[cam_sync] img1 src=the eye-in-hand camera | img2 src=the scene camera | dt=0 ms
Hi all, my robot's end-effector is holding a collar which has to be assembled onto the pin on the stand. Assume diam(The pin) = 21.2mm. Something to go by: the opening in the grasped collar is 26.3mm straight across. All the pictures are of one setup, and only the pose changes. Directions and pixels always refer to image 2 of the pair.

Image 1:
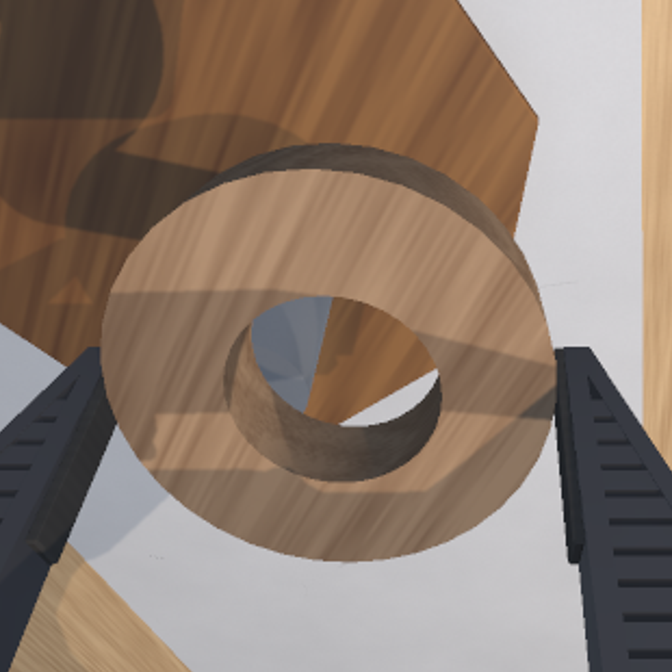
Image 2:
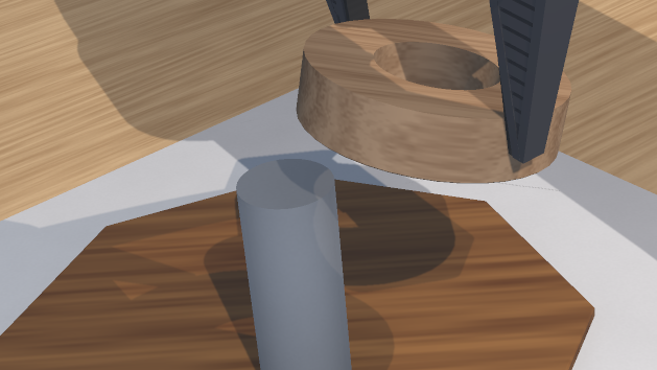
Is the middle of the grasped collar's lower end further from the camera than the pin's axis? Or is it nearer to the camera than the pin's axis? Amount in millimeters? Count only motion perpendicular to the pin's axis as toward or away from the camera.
Nearer, 8.3 mm
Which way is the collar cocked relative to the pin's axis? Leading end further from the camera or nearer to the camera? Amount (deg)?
Nearer, 6°

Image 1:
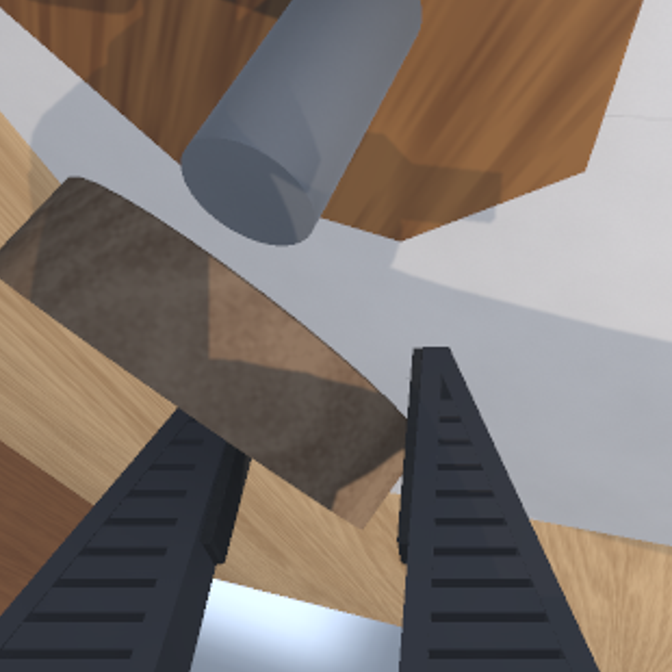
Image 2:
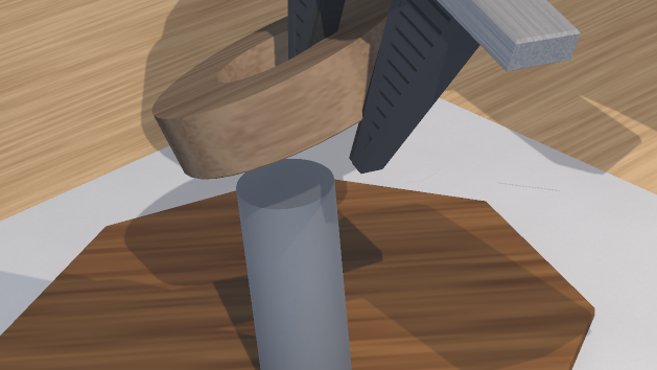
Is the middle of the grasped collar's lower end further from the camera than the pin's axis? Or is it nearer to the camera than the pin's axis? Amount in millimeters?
Nearer, 10.5 mm
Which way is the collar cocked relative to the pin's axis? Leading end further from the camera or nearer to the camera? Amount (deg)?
Nearer, 13°

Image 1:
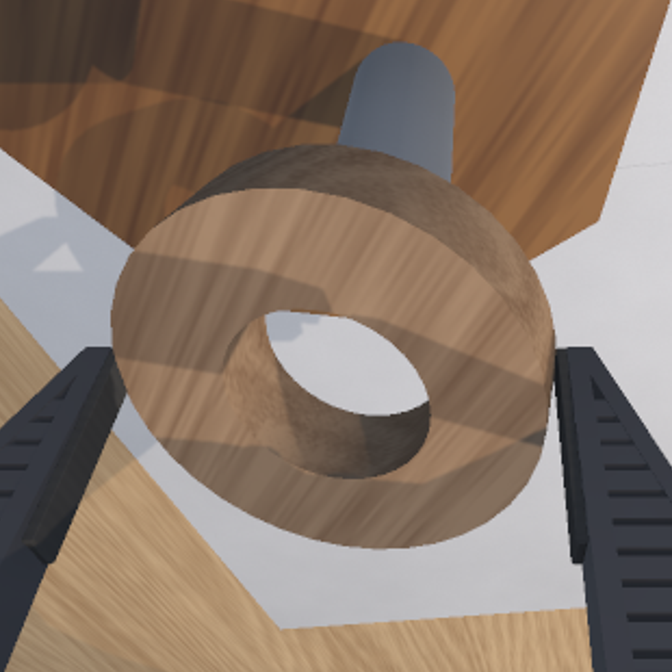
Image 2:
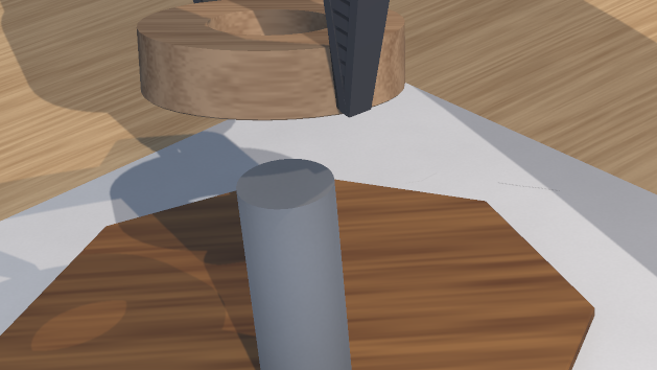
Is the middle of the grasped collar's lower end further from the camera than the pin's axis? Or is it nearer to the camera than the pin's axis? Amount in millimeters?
Further, 1.2 mm
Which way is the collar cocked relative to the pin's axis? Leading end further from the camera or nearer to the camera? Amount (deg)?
Nearer, 13°

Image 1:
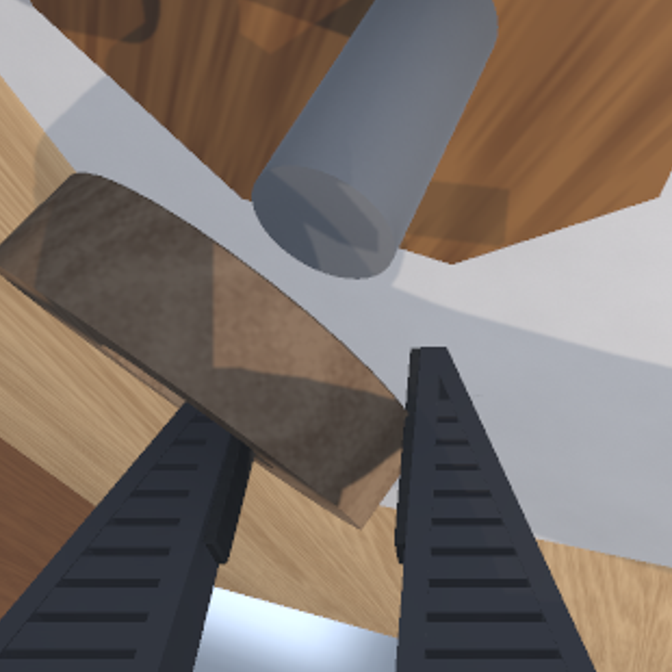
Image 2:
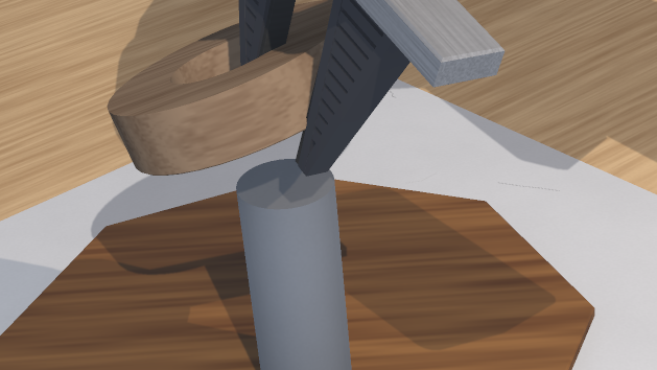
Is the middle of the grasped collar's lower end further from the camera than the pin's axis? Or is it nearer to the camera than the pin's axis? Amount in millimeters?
Further, 1.7 mm
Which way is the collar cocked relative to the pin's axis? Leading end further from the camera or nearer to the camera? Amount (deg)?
Nearer, 12°

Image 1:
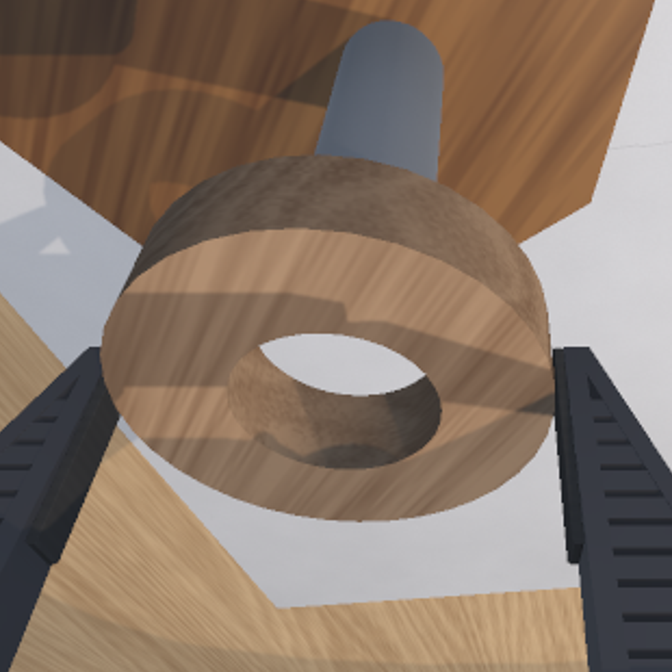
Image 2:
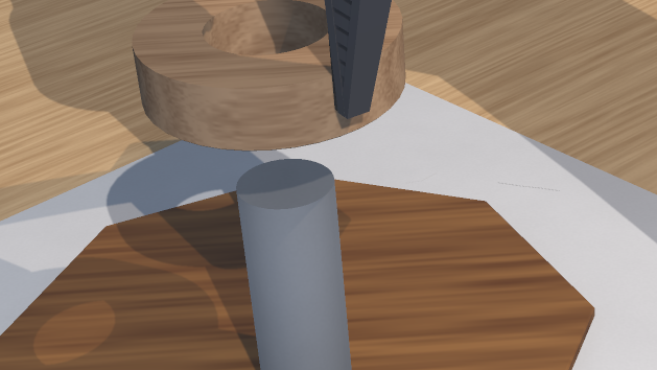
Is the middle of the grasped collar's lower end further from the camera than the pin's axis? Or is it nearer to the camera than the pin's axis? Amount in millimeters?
0.0 mm
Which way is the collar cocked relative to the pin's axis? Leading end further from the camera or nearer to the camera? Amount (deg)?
0°

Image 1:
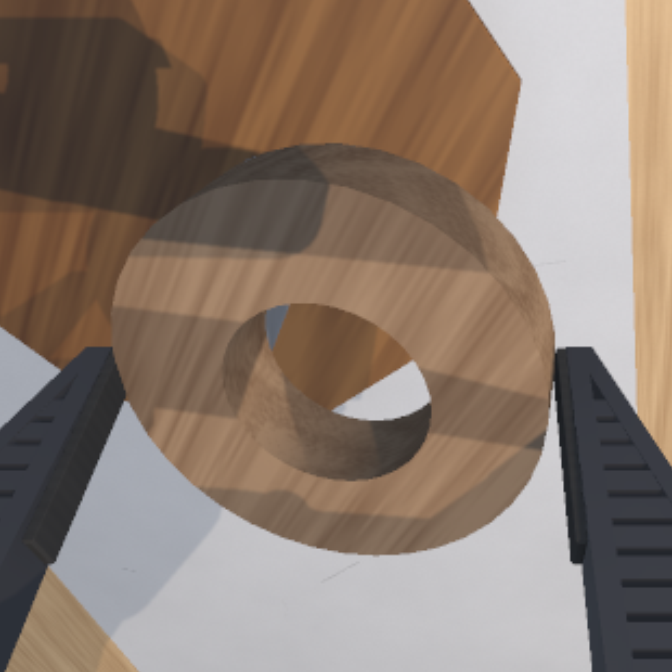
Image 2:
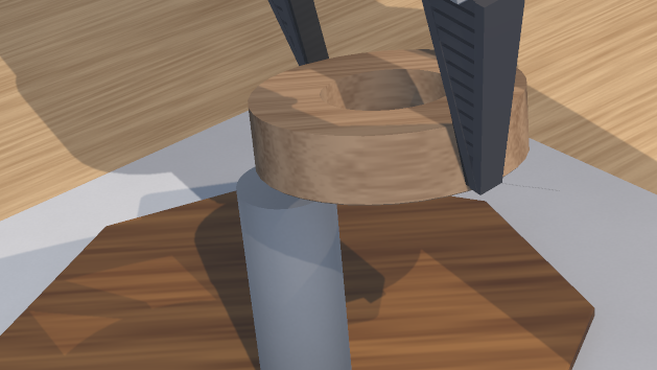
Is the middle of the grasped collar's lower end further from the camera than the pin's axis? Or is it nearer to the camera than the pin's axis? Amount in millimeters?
Nearer, 19.8 mm
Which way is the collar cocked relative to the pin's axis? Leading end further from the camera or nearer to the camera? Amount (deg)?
Nearer, 10°
